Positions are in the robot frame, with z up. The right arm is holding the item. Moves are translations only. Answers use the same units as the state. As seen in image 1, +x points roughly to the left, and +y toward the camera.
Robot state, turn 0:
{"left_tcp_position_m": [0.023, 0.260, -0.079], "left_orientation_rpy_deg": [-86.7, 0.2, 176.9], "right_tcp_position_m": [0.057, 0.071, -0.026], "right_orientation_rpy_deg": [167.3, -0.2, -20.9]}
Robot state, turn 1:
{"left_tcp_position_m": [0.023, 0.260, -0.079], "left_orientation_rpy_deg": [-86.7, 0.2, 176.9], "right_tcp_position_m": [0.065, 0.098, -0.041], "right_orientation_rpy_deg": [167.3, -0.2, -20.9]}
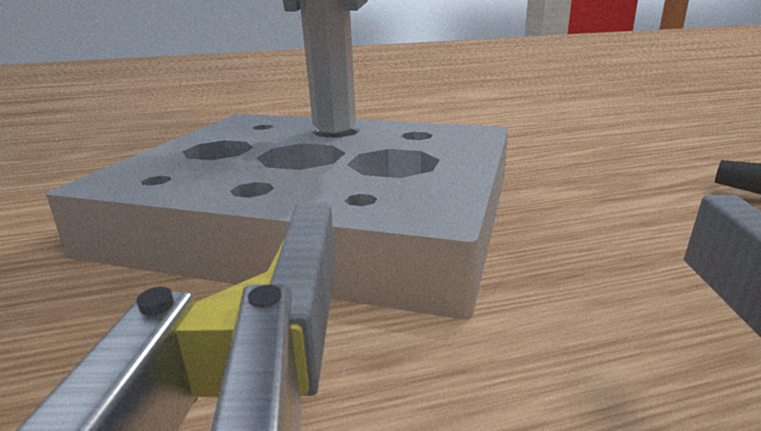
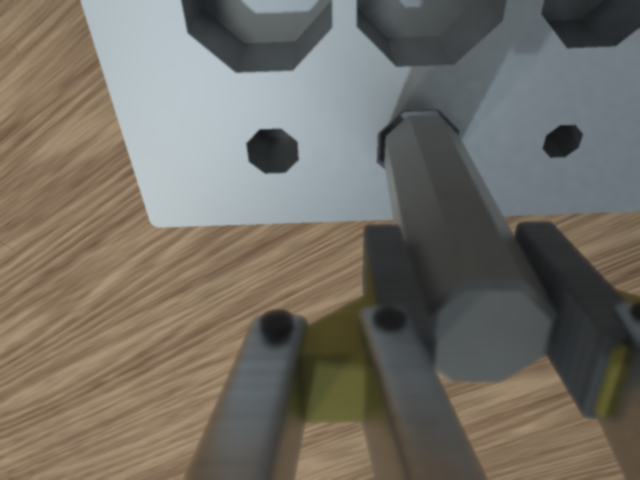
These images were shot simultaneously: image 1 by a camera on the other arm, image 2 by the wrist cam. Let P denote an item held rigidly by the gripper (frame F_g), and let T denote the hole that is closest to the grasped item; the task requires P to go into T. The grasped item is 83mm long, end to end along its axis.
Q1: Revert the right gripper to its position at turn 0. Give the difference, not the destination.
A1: [-0.008, -0.027, 0.015]
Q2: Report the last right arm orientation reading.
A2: [167.3, -0.2, -20.9]
